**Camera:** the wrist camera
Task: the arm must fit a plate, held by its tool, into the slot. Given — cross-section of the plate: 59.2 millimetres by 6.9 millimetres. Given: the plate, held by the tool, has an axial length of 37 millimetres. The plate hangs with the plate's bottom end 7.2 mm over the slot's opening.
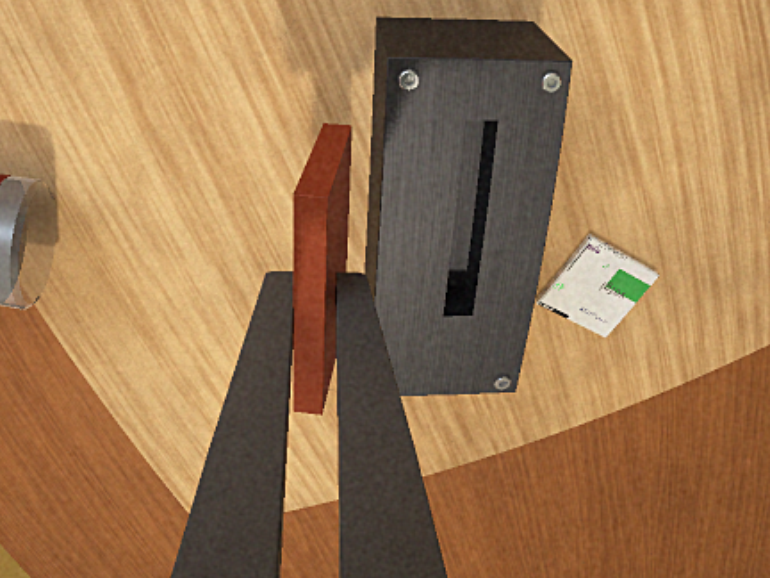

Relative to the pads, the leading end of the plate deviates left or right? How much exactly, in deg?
9° right
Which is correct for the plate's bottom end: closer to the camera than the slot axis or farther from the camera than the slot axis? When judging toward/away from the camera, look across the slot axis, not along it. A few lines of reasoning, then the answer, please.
Leading end at [334, 230], slot at [469, 225]
Gap along the axis ≈ 7.2 mm
Pushed straight in, it lands at [334, 216]
Its miss has a component of 35.7 px closer to the camera
Scale that way ≈ 3.22 px/mm
Offset = 35.7 / 3.22 = 11.1 mm
Final answer: closer
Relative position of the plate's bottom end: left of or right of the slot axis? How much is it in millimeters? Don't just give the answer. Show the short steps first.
Leading end at [334, 230], slot at [469, 225]
Gap along the axis ≈ 7.2 mm
Pushed straight in, it lands at [334, 216]
Its miss has a component of 131.4 px left
Scale that way ≈ 3.75 px/mm
Offset = 131.4 / 3.75 = 35.0 mm
Final answer: 35.0 mm left
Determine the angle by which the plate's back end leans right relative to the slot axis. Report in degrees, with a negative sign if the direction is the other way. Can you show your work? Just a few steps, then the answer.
Leading end at [334, 230]
30 mm back along its center line: [314, 297]
If it were straight, that would be at [337, 298]
The difference has a component of 22.0 px left
At about 4.48 px/mm, that's 22.0 / 4.48 = 4.9 mm
Its back end leans asin(4.9 / 30) = 9° that way, so its leading end points right
Final answer: -9
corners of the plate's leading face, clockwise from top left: [323, 122], [352, 125], [344, 323], [319, 320]
